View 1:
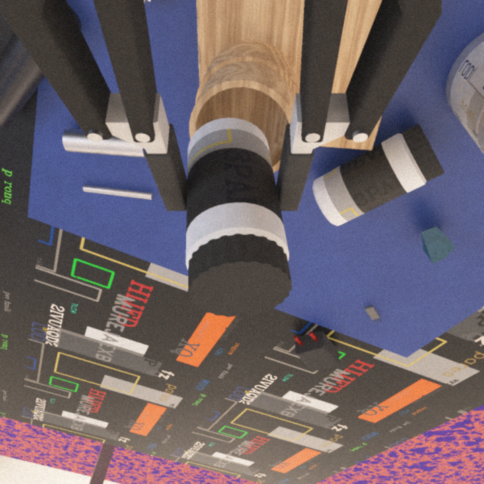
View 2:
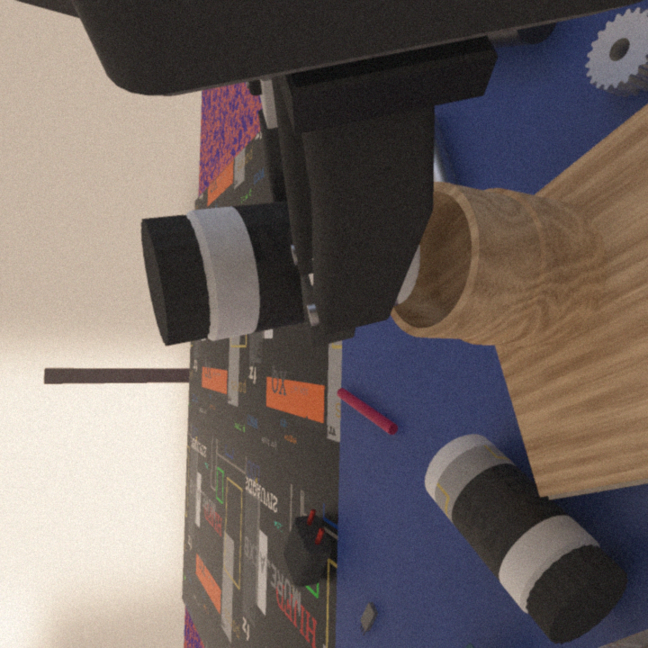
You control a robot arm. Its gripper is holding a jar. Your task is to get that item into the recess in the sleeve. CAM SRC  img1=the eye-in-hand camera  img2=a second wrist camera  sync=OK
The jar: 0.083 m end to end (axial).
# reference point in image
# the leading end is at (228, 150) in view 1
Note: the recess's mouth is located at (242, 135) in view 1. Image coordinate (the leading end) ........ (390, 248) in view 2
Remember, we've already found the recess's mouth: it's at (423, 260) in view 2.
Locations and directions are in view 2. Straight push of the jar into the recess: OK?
No. Swing the jar's back end 13 deg toward the top of the picture, pivoting on its leading end. Move the jar 6.6 mm to the near side. Then slide it straight in.
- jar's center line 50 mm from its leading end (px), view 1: (234, 224)
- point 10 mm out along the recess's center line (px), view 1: (240, 144)
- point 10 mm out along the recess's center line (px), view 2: (400, 257)
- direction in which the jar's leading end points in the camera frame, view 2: [0.90, -0.18, 0.39]
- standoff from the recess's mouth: 10.4 mm
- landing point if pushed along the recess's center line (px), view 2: (414, 251)
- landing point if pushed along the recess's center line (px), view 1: (230, 140)
